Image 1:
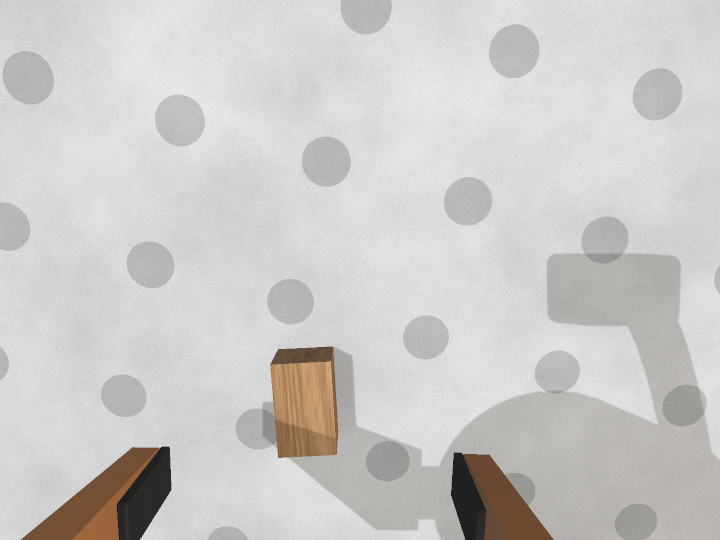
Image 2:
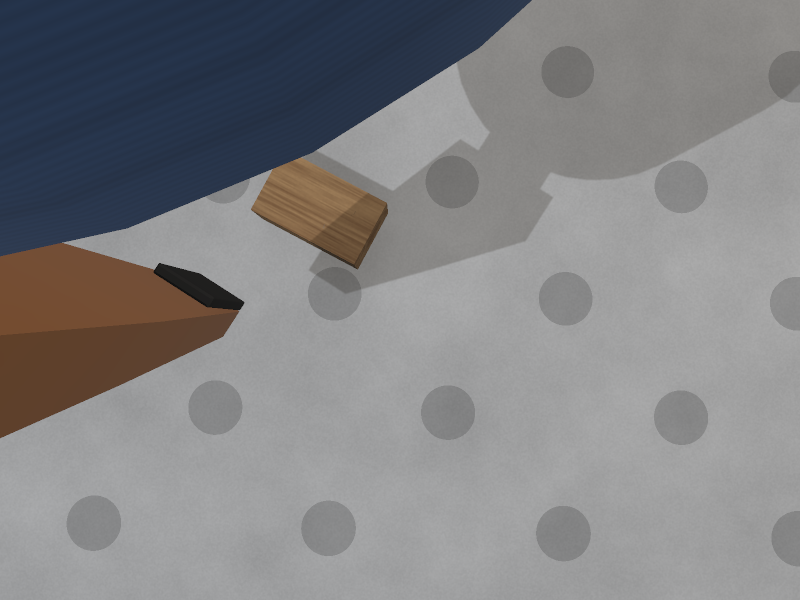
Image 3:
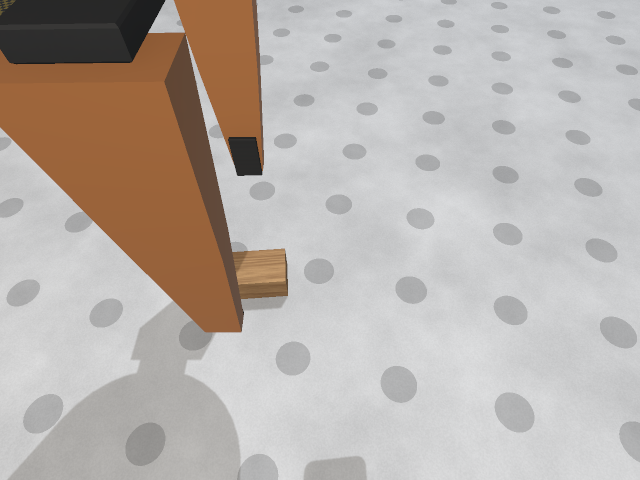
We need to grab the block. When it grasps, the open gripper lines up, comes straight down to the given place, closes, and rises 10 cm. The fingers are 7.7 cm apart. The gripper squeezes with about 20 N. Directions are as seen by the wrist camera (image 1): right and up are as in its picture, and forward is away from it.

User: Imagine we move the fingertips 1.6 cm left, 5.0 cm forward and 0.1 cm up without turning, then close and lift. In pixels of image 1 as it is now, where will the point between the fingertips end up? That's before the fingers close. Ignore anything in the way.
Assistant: (285, 410)

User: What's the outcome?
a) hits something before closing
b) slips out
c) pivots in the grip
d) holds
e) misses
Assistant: d

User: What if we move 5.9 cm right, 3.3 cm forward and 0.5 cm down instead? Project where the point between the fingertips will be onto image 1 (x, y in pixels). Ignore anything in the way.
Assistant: (491, 443)

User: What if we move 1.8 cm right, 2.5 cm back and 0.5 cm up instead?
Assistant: (383, 498)

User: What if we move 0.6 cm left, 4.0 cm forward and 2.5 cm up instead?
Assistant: (307, 351)
